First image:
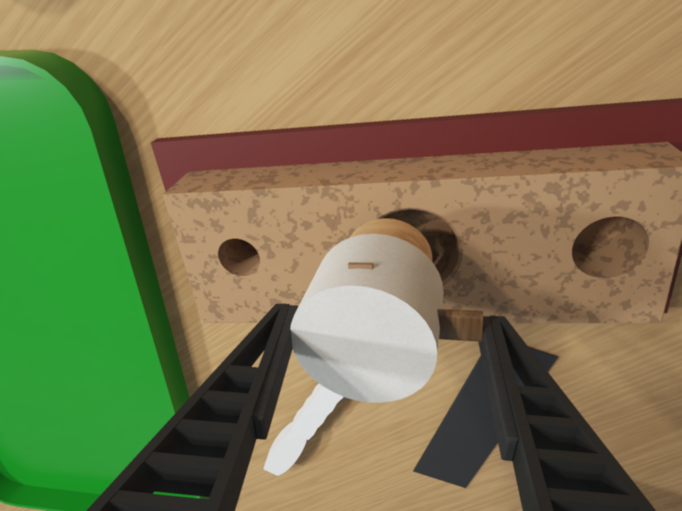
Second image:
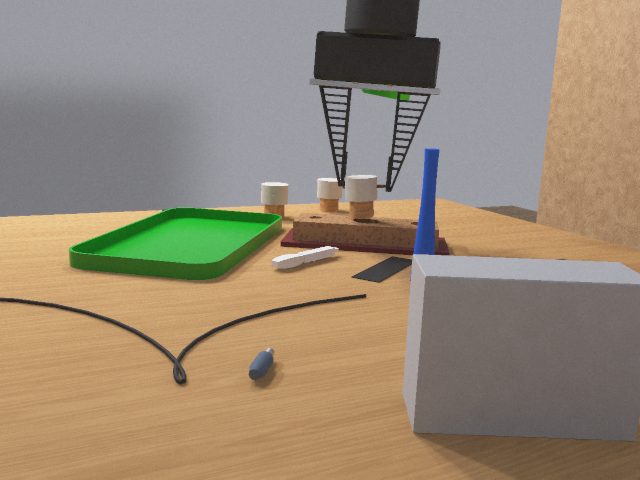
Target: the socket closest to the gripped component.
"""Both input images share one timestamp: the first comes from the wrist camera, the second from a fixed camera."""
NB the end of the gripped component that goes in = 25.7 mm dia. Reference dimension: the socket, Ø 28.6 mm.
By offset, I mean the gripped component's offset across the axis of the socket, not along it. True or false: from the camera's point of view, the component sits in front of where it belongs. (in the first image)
True
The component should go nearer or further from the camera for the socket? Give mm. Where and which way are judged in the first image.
Further, 0.6 mm.
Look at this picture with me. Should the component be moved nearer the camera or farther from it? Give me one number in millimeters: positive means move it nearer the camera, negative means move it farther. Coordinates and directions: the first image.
-0.6 mm
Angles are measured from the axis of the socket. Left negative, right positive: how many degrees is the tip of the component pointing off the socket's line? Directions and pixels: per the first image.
4.6°
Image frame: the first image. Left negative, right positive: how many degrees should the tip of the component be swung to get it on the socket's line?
-4.6°
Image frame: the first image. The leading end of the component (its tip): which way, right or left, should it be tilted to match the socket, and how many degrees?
Left, 4.6°
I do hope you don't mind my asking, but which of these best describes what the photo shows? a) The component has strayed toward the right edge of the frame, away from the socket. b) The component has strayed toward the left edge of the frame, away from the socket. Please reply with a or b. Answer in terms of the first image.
b
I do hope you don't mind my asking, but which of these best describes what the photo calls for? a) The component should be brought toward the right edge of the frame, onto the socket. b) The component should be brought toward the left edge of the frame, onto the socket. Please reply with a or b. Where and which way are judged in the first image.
a
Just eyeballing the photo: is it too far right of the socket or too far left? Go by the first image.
It's too far left.
